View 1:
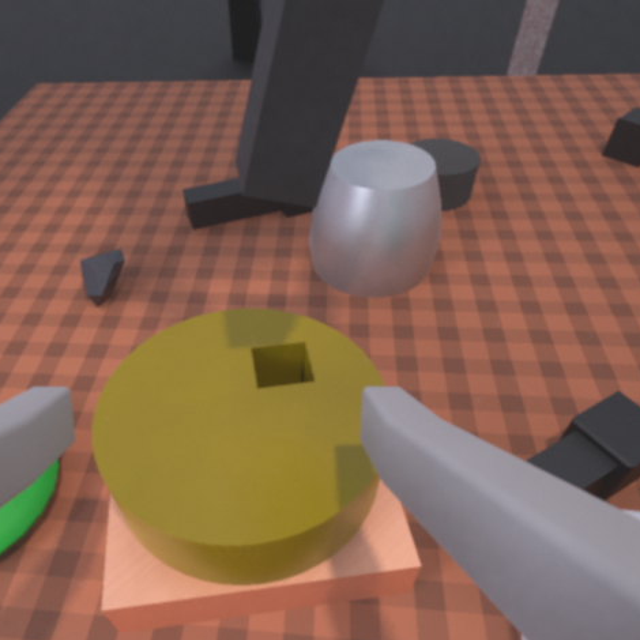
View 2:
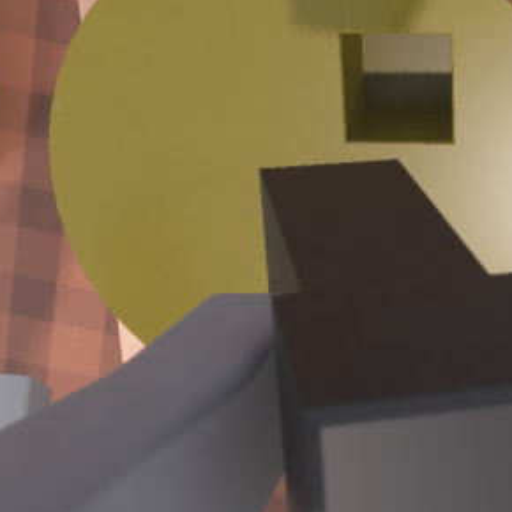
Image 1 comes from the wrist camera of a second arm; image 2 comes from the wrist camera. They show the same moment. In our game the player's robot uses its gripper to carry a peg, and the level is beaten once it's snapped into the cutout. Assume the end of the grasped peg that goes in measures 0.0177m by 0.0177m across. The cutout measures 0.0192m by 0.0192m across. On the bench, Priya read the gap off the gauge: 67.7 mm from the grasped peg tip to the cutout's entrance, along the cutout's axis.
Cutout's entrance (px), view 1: (282,363)
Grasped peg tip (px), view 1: (274,183)
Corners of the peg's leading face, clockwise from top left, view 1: (235,160), (302,172), (316,207), (242,195)
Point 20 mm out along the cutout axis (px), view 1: (280,319)
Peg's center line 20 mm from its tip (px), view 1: (297,94)
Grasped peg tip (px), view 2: (333,230)
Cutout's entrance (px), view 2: (397,89)
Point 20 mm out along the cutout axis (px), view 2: (384,113)
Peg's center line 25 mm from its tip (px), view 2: (363,290)
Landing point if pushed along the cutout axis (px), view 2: (392,115)
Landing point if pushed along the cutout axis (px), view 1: (280,373)
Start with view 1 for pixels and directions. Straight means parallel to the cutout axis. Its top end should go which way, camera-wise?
Toward the camera.
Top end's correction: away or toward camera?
toward
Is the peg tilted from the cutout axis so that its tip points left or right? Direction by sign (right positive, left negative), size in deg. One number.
-16
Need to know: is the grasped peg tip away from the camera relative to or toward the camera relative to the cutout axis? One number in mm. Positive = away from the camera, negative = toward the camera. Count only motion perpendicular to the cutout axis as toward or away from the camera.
-5
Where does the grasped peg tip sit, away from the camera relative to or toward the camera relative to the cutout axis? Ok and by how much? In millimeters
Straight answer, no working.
5 mm toward
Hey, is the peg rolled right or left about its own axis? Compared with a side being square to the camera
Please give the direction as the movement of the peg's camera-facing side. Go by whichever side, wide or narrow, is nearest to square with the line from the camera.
Right
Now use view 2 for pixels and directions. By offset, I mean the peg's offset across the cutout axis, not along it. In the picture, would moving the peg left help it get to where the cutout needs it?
No
